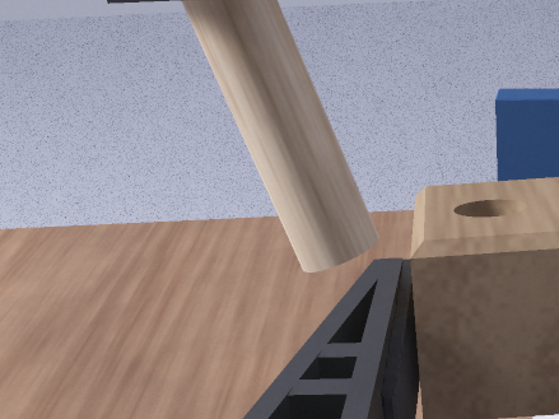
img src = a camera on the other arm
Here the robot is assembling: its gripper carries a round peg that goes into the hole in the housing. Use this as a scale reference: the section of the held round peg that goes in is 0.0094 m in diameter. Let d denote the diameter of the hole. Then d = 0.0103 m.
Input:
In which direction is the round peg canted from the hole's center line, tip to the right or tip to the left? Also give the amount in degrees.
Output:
Right, 18°

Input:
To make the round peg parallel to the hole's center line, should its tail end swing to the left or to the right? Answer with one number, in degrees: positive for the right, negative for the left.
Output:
18

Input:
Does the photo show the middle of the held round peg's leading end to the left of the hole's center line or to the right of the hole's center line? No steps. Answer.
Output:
Left

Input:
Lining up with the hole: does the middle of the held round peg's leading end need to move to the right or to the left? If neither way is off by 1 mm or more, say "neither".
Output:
Right

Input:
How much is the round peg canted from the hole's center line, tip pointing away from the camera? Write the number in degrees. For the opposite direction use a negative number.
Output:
1

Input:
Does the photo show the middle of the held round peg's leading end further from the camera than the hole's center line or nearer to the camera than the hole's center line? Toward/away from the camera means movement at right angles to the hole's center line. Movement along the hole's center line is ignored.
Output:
Nearer
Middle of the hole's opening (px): [490, 208]
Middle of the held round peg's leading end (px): [341, 252]
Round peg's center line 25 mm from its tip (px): [250, 47]
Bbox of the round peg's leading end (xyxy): [302, 234, 379, 272]
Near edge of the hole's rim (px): [493, 216]
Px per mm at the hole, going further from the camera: 1.7
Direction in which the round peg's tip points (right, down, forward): [0.37, 0.90, 0.24]
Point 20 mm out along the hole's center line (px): [481, 64]
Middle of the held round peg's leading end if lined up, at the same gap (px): [489, 191]
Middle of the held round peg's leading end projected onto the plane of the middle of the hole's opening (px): [343, 273]
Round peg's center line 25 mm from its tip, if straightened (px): [320, 31]
